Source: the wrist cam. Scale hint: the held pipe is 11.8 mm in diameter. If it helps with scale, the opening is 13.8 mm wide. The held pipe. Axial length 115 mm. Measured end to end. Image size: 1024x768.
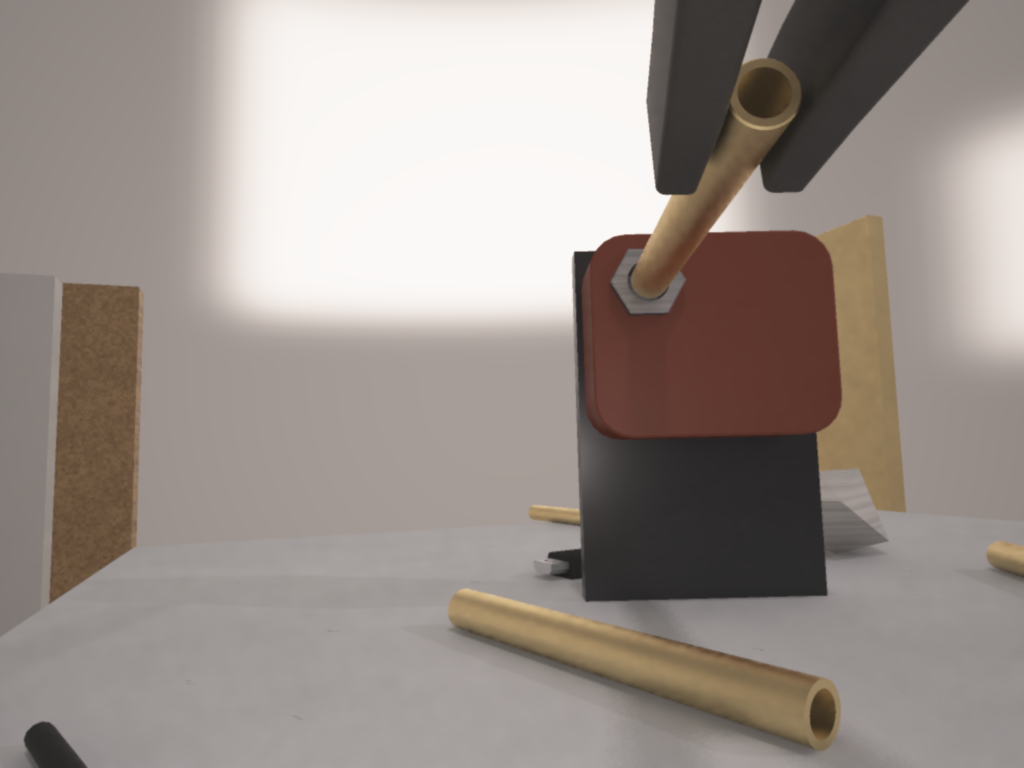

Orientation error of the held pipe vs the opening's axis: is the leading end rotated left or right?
right

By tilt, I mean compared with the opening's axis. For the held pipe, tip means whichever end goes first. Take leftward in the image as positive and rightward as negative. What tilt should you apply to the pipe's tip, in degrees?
2.5°

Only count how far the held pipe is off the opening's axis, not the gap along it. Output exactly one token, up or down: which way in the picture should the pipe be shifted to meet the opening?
up

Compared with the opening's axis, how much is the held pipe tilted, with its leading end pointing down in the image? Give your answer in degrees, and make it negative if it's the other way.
+0.2

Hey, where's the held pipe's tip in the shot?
(649, 280)

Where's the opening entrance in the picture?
(648, 280)

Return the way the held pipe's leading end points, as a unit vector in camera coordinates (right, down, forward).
[0.04, 0.10, 0.99]

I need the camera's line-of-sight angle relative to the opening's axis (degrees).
18.0

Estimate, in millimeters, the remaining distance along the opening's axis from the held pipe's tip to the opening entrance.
3.9 mm

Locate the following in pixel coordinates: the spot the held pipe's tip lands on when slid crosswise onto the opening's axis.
(651, 277)

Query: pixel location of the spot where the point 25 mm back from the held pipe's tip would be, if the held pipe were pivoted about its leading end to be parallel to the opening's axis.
(667, 258)

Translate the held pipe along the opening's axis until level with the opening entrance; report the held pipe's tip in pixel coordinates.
(647, 283)

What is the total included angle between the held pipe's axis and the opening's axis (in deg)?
2.5
